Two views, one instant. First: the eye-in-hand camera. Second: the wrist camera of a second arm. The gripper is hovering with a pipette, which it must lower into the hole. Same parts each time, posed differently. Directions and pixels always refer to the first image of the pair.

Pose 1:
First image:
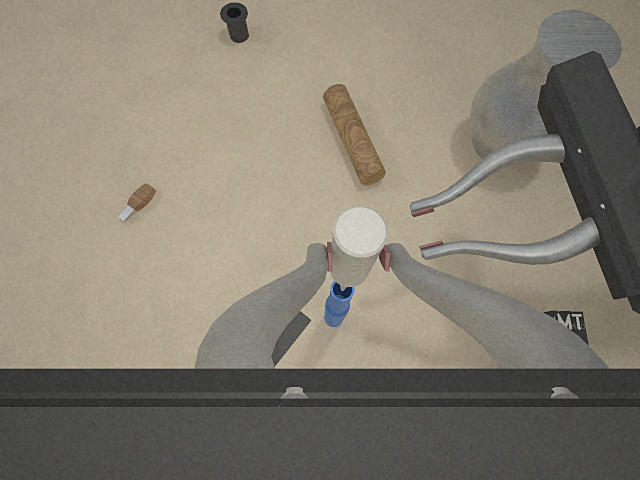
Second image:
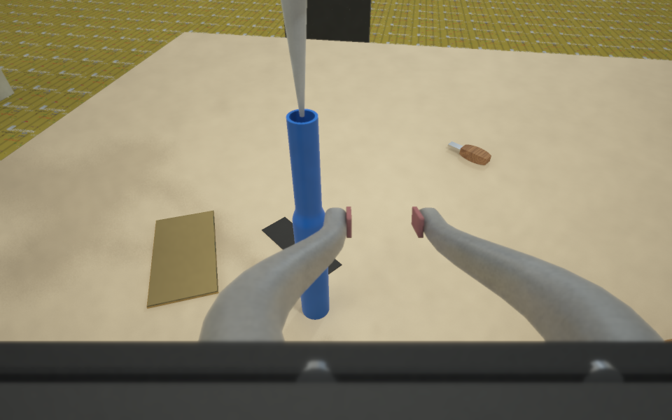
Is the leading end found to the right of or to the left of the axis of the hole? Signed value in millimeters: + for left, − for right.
0.0
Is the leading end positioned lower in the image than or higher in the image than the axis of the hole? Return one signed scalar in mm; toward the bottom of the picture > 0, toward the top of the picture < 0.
0.0
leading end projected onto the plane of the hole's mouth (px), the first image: (342, 289)
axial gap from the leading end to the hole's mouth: 0.2 mm

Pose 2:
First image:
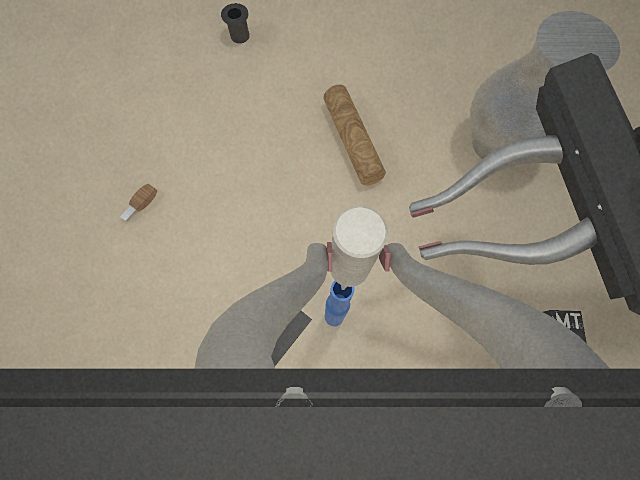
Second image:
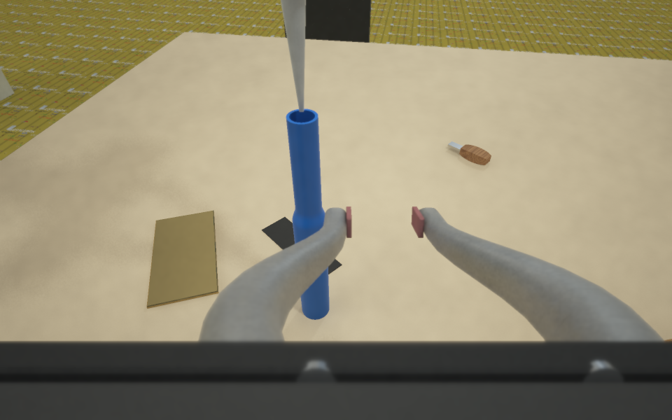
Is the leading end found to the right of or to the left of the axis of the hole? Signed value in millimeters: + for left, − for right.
-0.2
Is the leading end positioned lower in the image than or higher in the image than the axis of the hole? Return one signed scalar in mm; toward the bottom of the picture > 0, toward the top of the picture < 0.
0.0
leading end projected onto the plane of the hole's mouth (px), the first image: (342, 289)
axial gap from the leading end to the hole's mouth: 2.7 mm
